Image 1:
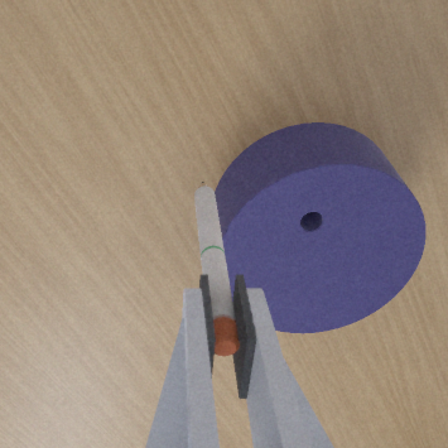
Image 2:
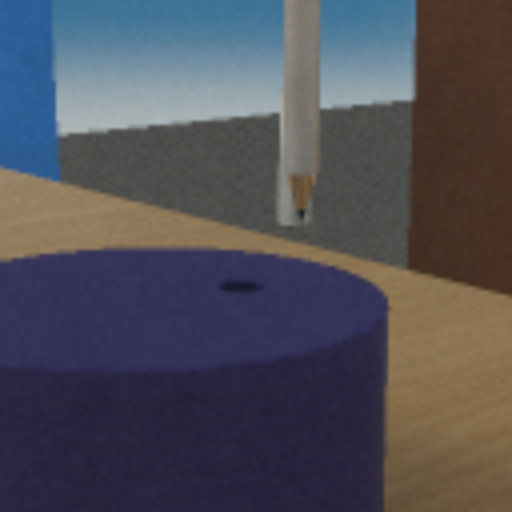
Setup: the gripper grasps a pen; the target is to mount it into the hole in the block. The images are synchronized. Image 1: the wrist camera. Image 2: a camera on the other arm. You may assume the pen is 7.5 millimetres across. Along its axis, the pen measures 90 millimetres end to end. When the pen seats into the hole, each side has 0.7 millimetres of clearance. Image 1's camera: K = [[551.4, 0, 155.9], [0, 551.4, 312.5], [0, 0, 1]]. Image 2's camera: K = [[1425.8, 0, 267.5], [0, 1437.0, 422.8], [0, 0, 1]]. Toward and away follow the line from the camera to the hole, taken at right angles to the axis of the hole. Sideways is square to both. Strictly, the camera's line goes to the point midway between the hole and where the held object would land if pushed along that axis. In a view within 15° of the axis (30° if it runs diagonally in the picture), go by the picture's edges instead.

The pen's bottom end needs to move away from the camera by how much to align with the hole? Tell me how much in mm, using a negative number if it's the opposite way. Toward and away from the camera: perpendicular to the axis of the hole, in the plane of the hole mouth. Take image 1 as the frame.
33.8
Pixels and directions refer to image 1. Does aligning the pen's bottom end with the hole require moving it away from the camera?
yes
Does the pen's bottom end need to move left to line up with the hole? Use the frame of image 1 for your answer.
no
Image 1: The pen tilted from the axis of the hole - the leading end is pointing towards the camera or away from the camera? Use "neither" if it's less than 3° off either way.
neither
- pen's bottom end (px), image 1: [202, 182]
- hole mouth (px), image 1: [311, 221]
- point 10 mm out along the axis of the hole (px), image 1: [317, 235]
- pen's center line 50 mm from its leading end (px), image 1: [213, 258]
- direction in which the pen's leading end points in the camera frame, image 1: [0.00, -0.65, 0.76]
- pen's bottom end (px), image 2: [301, 220]
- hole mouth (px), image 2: [241, 285]
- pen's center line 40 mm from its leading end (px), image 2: [302, 25]
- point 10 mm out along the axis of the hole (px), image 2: [240, 231]
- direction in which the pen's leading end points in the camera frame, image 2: [0.00, 0.95, 0.32]
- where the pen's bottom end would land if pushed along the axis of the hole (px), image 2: [301, 233]
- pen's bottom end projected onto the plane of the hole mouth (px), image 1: [202, 178]
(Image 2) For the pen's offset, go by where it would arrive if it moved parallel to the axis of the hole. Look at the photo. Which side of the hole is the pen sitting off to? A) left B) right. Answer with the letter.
B
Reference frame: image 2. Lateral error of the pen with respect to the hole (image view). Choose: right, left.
Right
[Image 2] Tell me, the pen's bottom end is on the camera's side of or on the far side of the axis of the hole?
far side
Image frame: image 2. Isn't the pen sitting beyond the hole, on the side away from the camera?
Yes
